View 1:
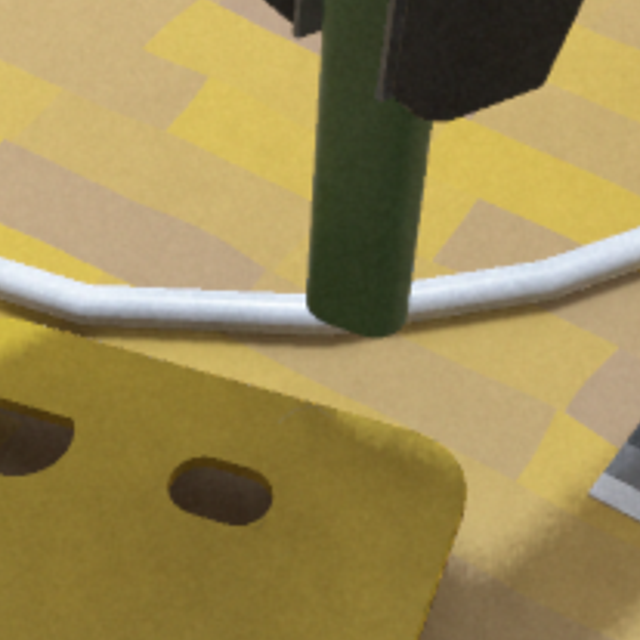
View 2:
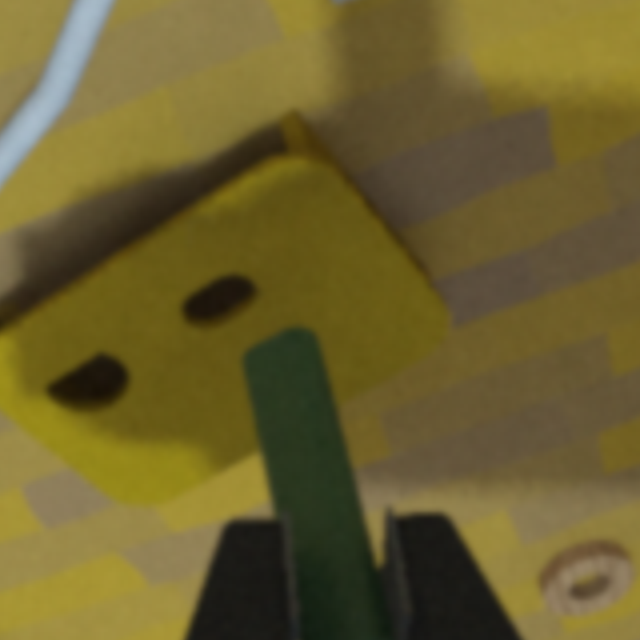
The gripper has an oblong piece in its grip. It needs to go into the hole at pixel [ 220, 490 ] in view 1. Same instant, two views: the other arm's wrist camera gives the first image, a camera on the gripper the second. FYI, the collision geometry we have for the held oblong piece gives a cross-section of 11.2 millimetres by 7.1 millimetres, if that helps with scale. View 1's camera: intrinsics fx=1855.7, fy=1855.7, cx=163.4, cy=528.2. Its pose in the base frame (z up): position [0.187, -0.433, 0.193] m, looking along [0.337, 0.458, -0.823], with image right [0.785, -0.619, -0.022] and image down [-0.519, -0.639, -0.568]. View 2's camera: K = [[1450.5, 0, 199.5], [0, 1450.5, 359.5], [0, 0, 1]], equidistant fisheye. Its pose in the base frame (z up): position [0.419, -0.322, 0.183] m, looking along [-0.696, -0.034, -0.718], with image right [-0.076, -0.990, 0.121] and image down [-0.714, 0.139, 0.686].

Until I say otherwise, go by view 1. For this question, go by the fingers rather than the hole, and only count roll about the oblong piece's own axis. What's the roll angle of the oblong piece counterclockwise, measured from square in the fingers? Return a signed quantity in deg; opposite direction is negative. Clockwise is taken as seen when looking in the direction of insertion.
30
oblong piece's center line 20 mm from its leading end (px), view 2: (306, 461)
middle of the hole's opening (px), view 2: (219, 302)
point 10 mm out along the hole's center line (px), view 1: (220, 439)
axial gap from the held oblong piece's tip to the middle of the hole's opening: 27.5 mm
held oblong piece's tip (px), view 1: (356, 306)
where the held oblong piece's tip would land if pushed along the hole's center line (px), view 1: (341, 460)
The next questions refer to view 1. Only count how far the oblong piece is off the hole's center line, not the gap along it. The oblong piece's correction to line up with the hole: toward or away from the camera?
Toward
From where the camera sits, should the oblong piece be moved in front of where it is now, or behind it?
in front
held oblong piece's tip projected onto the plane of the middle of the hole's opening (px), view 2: (250, 227)
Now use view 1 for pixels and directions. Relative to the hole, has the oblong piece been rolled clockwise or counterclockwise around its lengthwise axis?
clockwise
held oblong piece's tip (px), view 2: (280, 352)
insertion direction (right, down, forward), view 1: [0.02, 0.57, 0.82]
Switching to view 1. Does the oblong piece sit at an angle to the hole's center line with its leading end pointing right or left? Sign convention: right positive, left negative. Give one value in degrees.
0
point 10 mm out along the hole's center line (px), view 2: (227, 345)
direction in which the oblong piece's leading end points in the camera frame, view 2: [-0.12, -0.69, 0.72]
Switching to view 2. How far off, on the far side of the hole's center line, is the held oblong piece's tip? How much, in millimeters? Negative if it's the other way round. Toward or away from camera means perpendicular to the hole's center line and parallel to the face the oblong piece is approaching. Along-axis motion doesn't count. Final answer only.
-13.4
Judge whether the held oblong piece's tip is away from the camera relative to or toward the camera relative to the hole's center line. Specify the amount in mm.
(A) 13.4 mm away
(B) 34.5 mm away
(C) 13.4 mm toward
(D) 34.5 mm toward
C
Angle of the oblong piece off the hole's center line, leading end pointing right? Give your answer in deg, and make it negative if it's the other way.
0
